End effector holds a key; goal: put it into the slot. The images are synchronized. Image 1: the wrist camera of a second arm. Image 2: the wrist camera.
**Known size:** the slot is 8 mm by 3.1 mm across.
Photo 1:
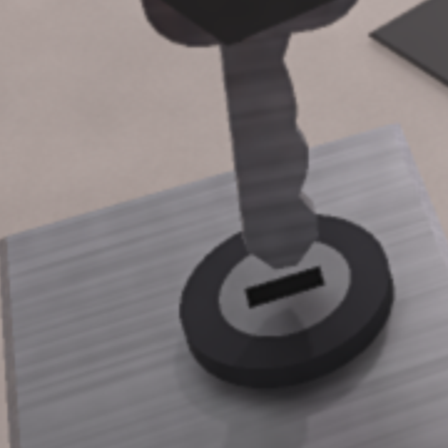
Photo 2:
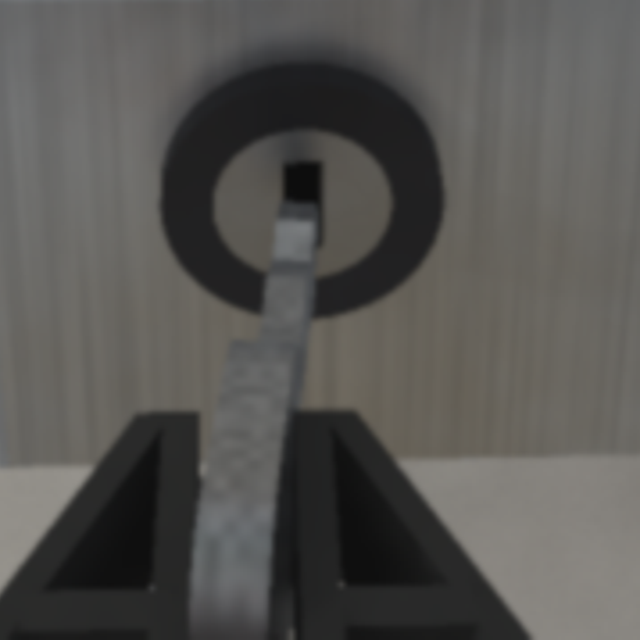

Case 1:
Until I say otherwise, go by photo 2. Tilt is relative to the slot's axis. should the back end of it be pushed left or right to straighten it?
right

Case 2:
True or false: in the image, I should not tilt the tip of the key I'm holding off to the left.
False

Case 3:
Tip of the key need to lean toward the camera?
Yes

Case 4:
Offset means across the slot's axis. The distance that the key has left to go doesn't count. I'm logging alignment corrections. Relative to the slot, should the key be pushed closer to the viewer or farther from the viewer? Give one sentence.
It should be pushed farther from the viewer.
